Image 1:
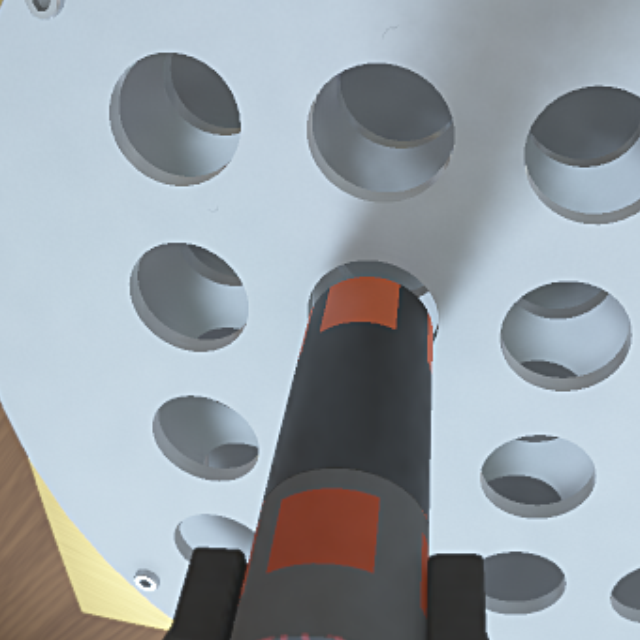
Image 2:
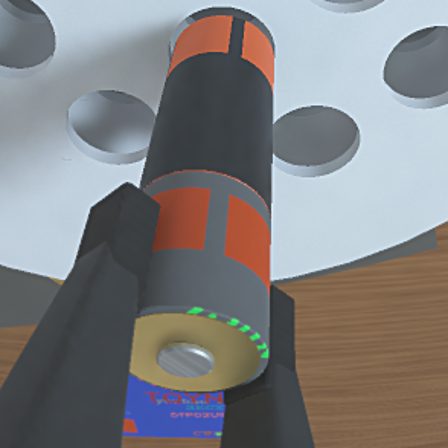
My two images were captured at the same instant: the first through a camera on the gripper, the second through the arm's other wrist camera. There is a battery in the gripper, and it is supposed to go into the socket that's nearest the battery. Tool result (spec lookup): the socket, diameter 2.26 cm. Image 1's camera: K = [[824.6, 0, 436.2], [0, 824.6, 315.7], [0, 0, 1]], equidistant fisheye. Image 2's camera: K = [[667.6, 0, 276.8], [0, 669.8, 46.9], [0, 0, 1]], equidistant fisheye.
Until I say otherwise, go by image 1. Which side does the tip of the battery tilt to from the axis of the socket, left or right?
Left

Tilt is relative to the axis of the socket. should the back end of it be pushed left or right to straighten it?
left

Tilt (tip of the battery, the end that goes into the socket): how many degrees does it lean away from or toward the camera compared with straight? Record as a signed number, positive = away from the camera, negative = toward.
2.3°

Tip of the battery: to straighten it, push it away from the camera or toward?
Toward

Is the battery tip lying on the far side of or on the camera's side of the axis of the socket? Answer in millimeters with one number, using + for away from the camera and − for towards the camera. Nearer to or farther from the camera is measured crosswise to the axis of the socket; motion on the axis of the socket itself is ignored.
0.5
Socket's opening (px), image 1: (372, 318)
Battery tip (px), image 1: (370, 330)
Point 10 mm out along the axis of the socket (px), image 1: (363, 352)
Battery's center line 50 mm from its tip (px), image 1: (340, 555)
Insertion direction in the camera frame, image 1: [0.08, -0.54, 0.84]
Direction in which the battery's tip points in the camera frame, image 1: [0.01, -0.52, 0.85]
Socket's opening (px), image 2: (221, 53)
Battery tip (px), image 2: (223, 59)
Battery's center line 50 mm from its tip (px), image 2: (199, 241)
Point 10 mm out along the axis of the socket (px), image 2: (221, 81)
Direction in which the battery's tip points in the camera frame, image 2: [0.01, -0.52, 0.85]
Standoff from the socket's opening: 2.8 mm
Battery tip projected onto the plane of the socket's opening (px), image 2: (223, 51)
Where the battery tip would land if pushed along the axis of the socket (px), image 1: (372, 321)
